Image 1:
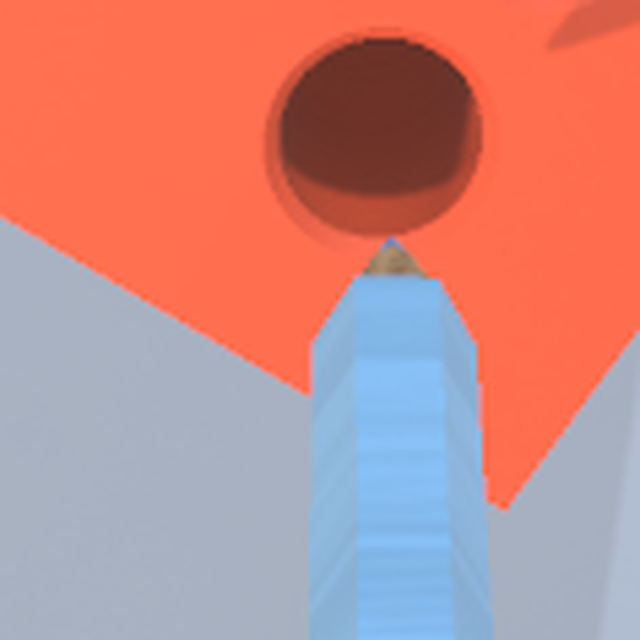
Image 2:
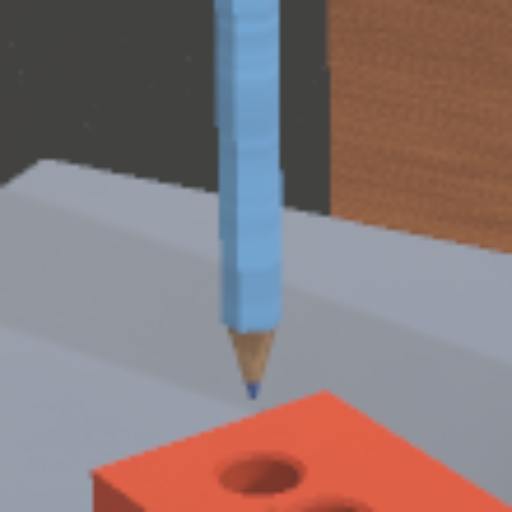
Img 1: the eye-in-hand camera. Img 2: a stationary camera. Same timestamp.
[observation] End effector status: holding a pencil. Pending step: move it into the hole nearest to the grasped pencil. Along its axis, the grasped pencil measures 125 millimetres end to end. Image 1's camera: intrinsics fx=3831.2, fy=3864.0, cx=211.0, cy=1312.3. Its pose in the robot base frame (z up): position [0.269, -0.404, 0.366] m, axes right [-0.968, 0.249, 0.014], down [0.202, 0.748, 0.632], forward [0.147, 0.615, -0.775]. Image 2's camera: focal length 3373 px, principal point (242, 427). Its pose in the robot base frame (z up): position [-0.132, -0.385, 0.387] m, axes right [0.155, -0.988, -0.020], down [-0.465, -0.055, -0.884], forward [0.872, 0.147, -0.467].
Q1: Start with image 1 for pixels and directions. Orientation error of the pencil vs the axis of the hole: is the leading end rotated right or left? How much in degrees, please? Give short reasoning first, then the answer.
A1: Leading end at (392, 245)
30 mm back along its center line: (398, 519)
If it were straight, that would be at (424, 511)
The difference has a component of 26.3 px left
At about 21.11 px/mm, that's 26.3 / 21.11 = 1.2 mm
Its back end leans asin(1.2 / 30) = 2° that way, so its leading end points right
Answer: 2 degrees right
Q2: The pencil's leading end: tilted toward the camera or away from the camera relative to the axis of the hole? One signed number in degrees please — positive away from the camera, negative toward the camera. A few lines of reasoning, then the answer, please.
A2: If it were straight, the pencil would be seen about 24° from end-on
It's seen about 25° from end-on
Its back end leans 25 - 24 = 1° away from the camera, so its leading end points toward the camera
Answer: -1
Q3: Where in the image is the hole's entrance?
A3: (381, 145)
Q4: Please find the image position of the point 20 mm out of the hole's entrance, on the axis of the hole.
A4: (400, 301)
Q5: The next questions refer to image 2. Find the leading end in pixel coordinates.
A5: (253, 398)
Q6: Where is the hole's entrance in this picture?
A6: (259, 472)
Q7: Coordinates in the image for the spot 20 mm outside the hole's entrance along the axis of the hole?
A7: (257, 343)
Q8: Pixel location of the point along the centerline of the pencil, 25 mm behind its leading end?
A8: (250, 230)
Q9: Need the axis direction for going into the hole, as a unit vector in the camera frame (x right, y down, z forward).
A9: [0.02, 0.88, 0.47]
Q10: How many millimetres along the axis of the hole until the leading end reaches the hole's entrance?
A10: 11.4 mm
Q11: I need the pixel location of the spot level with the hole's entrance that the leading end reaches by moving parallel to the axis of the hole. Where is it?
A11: (254, 471)
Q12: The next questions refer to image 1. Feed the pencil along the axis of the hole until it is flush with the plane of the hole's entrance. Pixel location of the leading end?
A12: (381, 158)
